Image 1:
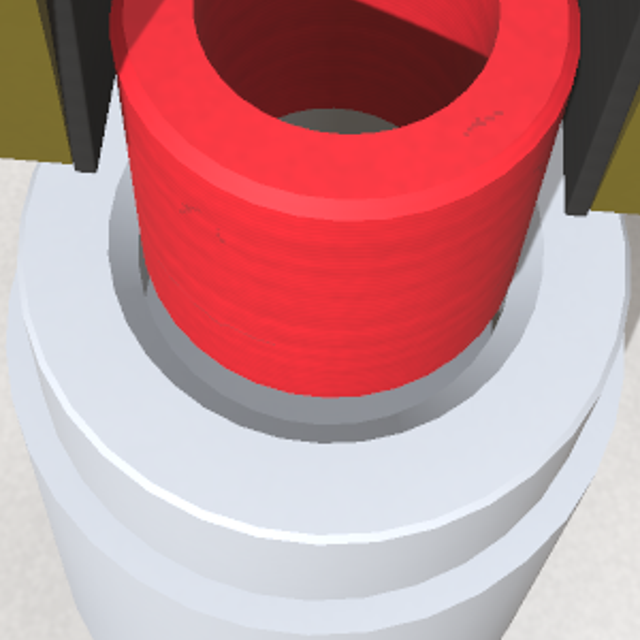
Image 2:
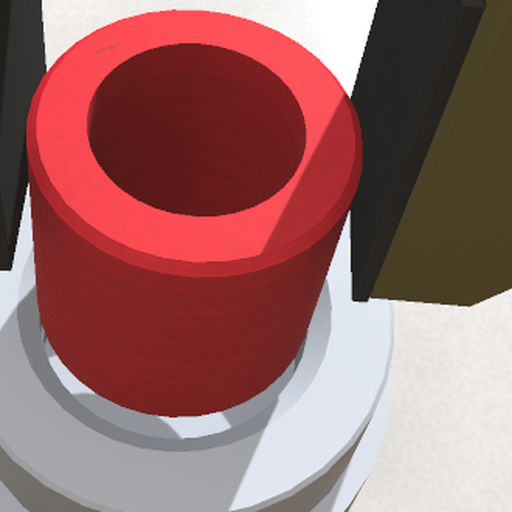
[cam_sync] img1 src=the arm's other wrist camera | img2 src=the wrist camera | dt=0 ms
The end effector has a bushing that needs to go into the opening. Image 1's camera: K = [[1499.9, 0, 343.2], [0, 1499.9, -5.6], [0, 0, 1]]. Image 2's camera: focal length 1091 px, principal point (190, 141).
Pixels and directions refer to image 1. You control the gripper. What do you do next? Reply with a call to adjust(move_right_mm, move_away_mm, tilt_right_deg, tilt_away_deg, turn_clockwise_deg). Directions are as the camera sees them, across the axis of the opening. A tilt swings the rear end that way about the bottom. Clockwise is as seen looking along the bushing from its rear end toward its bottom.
adjust(-0.1, 0.0, 1, 1, 0)
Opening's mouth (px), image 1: (327, 230)
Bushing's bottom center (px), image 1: (331, 213)
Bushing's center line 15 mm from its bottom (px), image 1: (340, 84)
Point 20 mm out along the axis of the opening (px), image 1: (347, 50)
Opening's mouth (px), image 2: (175, 299)
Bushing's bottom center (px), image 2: (175, 287)
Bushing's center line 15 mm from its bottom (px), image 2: (188, 188)
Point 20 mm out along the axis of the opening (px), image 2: (188, 169)
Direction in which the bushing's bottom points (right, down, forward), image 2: [-0.08, 0.60, 0.79]
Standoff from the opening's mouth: 2.1 mm
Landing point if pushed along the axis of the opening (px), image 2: (174, 299)
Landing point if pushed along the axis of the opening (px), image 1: (329, 230)
